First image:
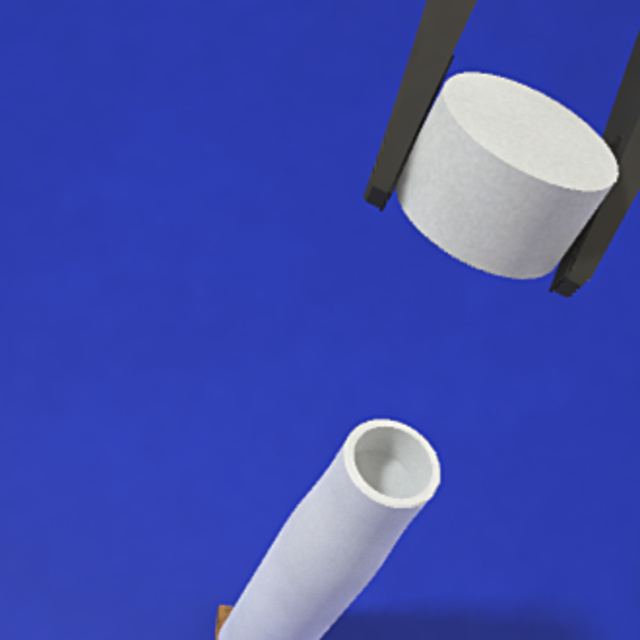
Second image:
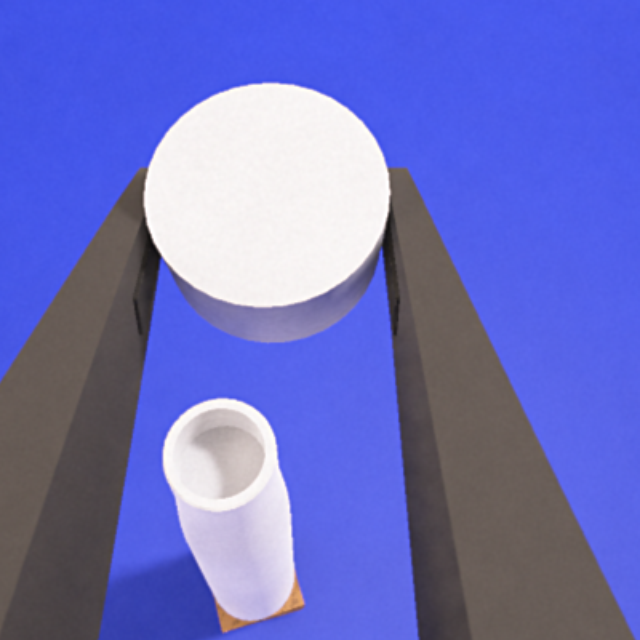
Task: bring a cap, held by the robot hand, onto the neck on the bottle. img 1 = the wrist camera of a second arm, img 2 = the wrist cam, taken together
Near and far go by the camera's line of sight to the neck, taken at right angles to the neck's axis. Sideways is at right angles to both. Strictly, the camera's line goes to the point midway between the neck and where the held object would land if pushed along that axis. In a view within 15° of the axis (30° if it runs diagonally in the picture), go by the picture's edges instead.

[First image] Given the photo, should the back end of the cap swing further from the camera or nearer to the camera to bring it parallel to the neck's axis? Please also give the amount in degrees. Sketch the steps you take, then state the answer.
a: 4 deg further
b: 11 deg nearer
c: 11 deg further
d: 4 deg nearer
Leading end at x=477, y=219
10 mm back along its center line: x=509, y=166
If it were straight, that would be at x=506, y=172
The difference has a component of 7.7 px further from the camera
At about 4.03 px/mm, that's 7.7 / 4.03 = 1.9 mm
Its back end leans asin(1.9 / 10) = 11° that way, so its leading end points nearer to the camera
Answer: b
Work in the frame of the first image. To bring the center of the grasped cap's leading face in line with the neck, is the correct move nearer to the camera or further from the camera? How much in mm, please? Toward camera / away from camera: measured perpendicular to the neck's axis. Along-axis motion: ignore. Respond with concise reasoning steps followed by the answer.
The first image: leading end at x=477, y=219, neck at x=393, y=461
The second image: leading end at x=274, y=239, neck at x=219, y=452
Let g be the gap along the axis, d the offset away from the first image's camera, and s the offset to the right in the first image
s ≈ -12.4 mm
In the first image it looks 39.2 mm out along the axis: 0.62 g + 0.79 d + 0.04 s = 39.2
In the second image it looks 24.7 mm out along the axis: 0.33 g - 0.83 d + 0.46 s = 24.7
Solving: g = 73.5 mm, d = -7.4 mm
Answer: 7.4 mm further
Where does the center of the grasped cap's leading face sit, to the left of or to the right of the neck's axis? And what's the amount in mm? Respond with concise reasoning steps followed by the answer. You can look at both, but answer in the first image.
Leading end at x=477, y=219, neck at x=393, y=461
Gap along the axis ≈ 73.9 mm
Pushed straight on, it lands at x=332, y=453
Its miss has a component of 54.9 px to the left
Scale that way ≈ 4.44 px/mm
Offset = 54.9 / 4.44 = 12.4 mm
Answer: 12.4 mm left
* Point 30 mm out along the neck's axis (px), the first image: x=447, y=387
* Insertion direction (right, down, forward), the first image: [-0.26, 0.49, 0.83]
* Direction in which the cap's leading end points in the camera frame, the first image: [-0.33, 0.62, 0.71]
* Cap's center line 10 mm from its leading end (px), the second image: x=270, y=210
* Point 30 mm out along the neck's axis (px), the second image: x=204, y=397
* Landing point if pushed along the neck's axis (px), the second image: x=285, y=427
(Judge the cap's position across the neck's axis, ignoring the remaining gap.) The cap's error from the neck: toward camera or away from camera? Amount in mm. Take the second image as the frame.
Away from camera, 2.5 mm.
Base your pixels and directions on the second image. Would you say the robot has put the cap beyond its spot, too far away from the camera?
Yes
